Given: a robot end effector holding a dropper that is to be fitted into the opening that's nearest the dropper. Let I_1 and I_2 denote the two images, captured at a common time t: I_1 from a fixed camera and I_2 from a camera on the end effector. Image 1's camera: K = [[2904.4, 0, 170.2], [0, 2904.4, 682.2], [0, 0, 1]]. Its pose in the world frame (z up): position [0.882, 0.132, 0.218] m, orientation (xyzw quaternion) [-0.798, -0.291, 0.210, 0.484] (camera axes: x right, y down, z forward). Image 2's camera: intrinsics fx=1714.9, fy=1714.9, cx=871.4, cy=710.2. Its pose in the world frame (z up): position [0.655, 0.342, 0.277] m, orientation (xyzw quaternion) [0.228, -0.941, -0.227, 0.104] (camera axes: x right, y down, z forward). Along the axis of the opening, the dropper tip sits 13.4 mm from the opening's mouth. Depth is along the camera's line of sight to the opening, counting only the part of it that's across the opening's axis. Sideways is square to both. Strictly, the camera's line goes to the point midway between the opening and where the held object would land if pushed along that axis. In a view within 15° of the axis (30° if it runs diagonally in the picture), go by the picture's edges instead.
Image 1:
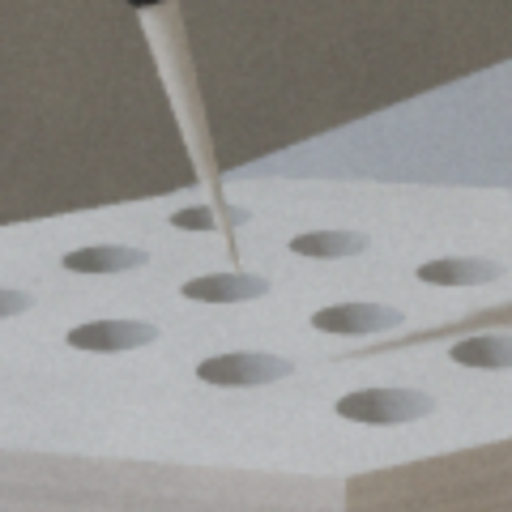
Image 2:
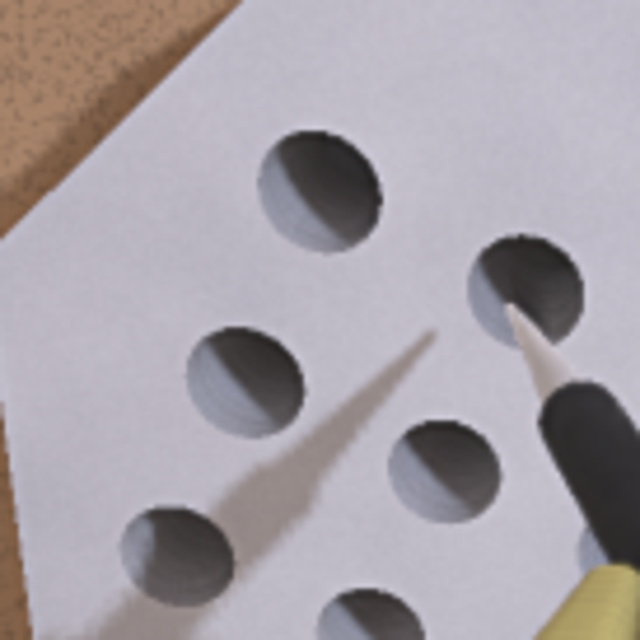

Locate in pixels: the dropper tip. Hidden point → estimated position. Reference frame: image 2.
(511, 308)

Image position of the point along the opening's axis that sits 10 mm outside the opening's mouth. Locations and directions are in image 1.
(241, 294)

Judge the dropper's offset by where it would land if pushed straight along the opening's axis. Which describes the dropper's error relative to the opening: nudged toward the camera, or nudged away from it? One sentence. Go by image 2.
It's nudged toward the camera.

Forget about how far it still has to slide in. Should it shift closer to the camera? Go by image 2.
No

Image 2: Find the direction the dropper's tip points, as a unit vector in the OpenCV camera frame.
[-0.33, -0.46, 0.82]

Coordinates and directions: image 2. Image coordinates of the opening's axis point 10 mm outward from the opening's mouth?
(518, 318)

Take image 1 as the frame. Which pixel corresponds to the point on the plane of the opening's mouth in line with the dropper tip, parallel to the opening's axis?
(242, 374)

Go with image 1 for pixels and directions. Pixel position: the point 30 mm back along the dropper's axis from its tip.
(168, 42)

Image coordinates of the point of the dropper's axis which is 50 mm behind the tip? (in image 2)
(615, 478)

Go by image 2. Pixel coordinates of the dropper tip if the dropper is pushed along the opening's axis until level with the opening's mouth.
(522, 275)

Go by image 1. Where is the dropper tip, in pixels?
(238, 273)

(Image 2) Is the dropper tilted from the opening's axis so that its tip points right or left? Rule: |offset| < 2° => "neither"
left

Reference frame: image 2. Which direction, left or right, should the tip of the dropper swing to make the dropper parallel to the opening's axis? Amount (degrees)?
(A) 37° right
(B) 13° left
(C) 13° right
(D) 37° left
C

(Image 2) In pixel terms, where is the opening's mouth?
(526, 293)

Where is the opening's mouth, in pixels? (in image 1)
(244, 369)

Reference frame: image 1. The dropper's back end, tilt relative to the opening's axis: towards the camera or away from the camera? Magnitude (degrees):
away, 4°

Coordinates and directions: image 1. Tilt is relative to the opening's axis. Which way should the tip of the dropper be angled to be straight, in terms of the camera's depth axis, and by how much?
Away from the camera, 4°

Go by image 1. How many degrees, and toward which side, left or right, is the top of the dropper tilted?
14 degrees, left

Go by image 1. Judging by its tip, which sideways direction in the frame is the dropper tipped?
Right
